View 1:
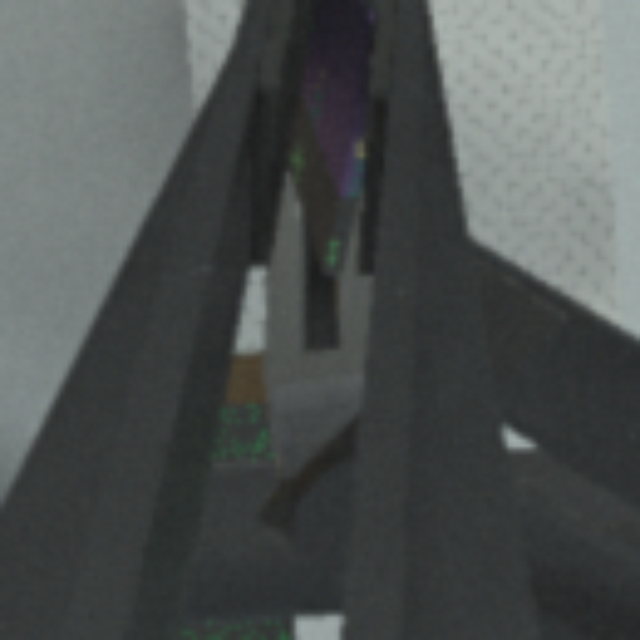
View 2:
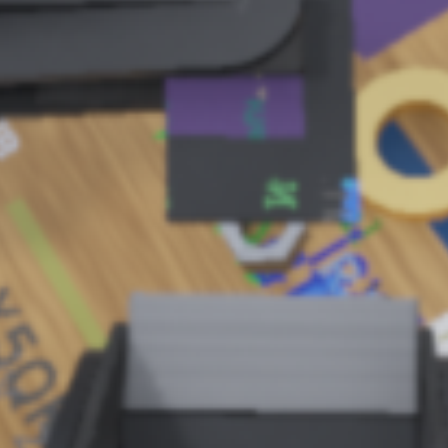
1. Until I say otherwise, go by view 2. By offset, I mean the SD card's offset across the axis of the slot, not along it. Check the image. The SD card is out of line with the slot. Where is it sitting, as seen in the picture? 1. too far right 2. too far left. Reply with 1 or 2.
2

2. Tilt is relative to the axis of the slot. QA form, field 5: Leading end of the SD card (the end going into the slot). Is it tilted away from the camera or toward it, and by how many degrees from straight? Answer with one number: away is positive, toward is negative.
13.8°

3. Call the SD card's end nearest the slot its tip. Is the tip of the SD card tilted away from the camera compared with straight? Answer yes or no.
yes

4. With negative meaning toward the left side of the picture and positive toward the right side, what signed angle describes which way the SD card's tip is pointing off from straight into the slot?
+3.3°

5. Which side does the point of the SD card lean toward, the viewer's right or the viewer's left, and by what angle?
The viewer's right, 3.3°
